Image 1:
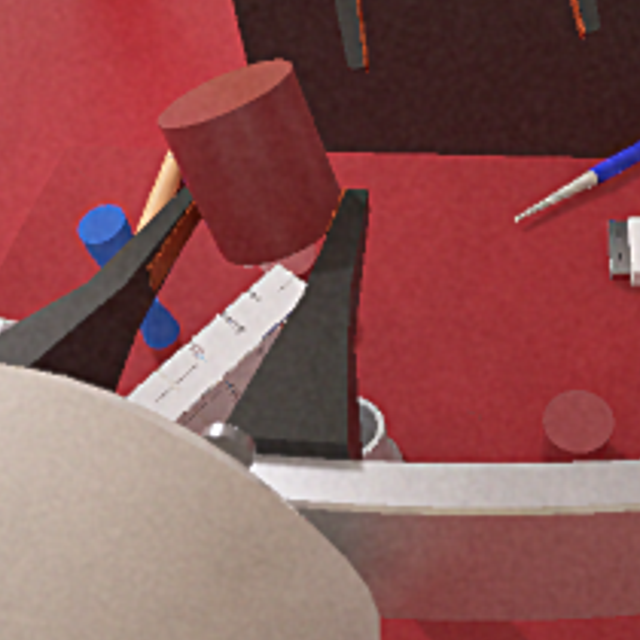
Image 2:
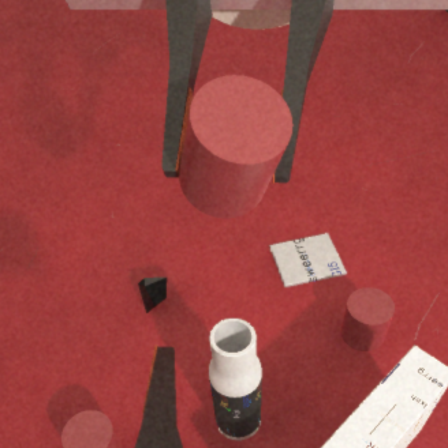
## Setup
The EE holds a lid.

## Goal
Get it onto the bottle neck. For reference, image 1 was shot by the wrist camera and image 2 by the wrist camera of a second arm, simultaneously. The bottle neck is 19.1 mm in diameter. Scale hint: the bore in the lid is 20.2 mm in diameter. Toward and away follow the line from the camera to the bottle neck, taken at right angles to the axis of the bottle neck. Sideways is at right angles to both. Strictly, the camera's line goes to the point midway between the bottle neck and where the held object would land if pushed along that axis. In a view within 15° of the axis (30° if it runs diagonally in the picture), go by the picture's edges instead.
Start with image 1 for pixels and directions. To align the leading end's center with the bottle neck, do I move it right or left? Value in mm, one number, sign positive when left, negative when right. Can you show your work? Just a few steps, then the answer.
Leading end at (282, 225), bottle neck at (349, 426)
Gap along the axis ≈ 82.7 mm
Pushed straight on, it lands at (349, 426)
Its miss has a component of 0.3 px left
Scale that way ≈ 3.66 px/mm
Offset = 0.3 / 3.66 = 0.1 mm
Answer: -0.1

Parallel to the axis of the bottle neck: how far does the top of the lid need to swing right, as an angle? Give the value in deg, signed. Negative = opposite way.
8

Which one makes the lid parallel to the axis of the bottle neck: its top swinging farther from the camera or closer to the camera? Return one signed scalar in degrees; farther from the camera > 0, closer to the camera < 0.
-21
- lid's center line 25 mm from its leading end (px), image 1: (228, 103)
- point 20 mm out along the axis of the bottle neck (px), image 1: (336, 391)
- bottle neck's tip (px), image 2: (232, 336)
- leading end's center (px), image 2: (222, 179)
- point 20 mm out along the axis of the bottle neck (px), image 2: (230, 308)
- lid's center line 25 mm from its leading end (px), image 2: (240, 124)
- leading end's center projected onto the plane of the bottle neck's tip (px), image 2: (232, 336)
